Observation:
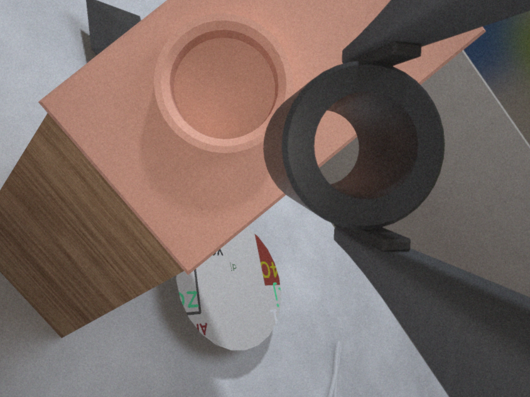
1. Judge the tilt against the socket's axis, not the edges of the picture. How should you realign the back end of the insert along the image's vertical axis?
Tilt it down

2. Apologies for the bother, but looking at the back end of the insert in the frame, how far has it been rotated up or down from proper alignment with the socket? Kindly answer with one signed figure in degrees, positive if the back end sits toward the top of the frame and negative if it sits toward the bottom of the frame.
+2°

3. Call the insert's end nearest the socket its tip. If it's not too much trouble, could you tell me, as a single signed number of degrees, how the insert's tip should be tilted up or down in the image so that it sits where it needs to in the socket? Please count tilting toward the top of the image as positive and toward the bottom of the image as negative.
+2°

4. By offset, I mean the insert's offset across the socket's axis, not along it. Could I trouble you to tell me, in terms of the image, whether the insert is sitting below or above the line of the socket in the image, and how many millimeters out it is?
Below, 17.7 mm

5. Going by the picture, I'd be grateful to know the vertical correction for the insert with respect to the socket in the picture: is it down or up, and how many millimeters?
Up, 17.7 mm

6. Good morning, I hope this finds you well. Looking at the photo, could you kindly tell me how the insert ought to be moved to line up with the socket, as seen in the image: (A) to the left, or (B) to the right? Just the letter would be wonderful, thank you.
A
